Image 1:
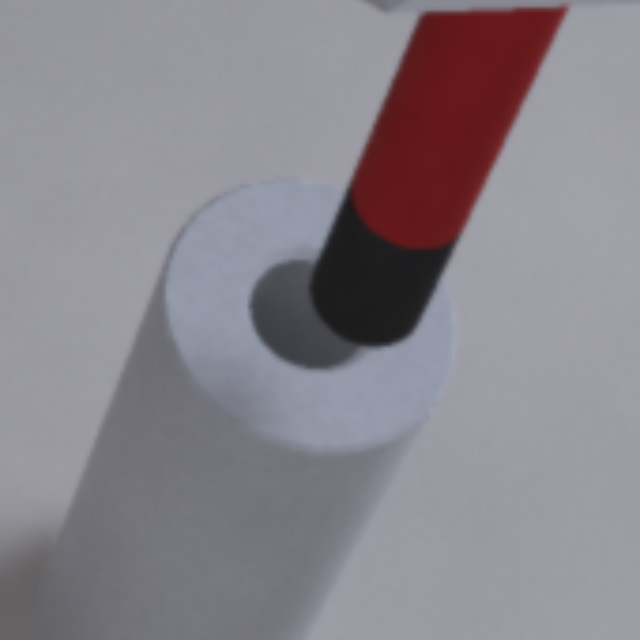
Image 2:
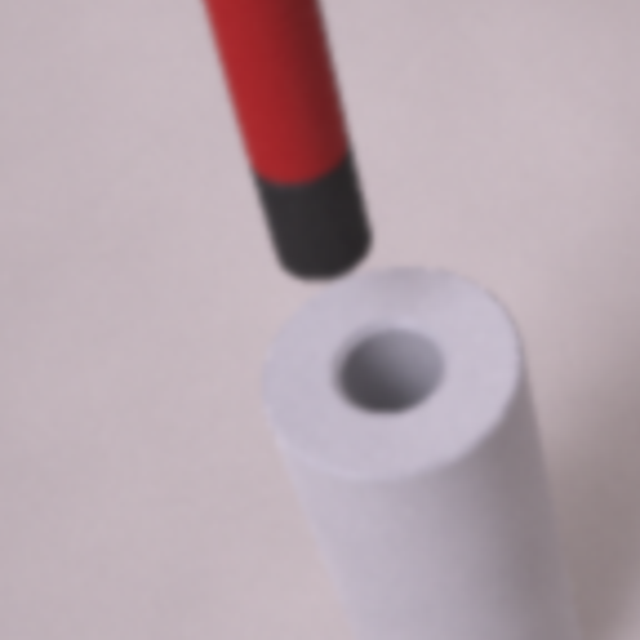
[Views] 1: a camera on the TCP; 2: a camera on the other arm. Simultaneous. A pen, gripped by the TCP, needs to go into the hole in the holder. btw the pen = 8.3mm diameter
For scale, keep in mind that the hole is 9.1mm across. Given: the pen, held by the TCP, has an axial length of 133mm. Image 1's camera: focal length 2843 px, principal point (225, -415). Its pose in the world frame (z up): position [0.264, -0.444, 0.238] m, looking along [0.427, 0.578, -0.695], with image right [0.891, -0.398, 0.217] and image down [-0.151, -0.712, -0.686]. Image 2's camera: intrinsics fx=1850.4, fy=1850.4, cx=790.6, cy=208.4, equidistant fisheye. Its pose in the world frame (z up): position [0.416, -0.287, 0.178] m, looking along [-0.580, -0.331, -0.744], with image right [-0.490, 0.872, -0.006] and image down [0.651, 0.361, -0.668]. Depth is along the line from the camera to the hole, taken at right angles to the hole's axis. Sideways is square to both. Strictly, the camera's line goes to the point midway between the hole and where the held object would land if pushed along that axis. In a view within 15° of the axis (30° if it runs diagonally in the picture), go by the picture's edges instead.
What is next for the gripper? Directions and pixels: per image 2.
Tilt the pen's back end 2° away from the camera, pivoting on its leading end. Shift the pen 2.5 mm right and 5.0 mm toward the camera. Then push it straight in.
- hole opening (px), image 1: (310, 308)
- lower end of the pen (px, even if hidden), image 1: (363, 303)
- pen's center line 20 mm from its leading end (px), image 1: (436, 137)
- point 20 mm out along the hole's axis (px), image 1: (378, 162)
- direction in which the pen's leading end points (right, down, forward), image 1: [-0.21, 0.71, 0.67]
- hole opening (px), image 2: (390, 365)
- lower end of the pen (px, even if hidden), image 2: (325, 250)
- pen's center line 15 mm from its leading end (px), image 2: (293, 126)
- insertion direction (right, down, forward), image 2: [0.01, 0.67, 0.74]
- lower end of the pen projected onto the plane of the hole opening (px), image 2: (349, 330)
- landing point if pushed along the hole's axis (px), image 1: (327, 377)
